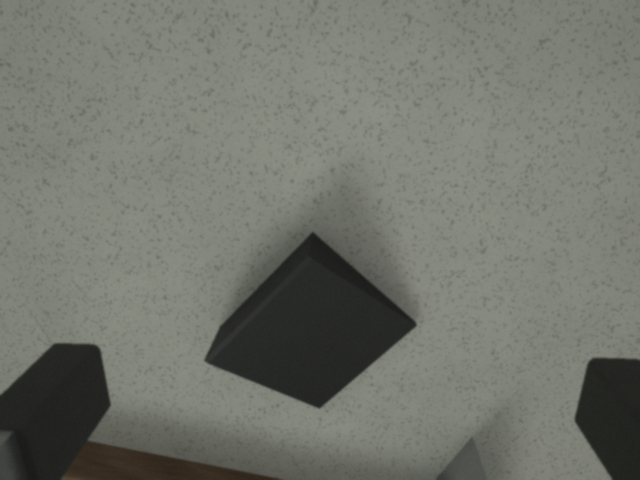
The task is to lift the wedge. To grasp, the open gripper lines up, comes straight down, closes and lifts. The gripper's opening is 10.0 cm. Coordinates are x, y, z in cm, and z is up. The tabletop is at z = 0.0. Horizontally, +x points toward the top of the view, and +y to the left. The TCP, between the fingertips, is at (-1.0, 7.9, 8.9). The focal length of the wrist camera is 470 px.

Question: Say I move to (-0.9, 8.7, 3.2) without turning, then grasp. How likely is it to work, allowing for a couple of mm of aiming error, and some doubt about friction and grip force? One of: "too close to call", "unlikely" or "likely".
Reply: unlikely

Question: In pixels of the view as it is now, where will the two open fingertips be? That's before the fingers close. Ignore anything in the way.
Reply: (166, 266) and (473, 272)

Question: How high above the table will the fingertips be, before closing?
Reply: 3.2 cm

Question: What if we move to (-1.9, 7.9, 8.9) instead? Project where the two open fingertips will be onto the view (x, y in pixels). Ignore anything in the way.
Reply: (113, 410) and (571, 425)

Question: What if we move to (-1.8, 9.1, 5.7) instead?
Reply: (125, 328) and (478, 338)

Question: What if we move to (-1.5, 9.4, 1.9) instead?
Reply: (160, 266) and (439, 271)

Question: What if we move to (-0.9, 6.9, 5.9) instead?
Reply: (195, 307) and (568, 315)

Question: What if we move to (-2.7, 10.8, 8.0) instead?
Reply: (23, 404) and (426, 417)

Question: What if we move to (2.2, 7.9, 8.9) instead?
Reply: (80, 236) and (613, 245)
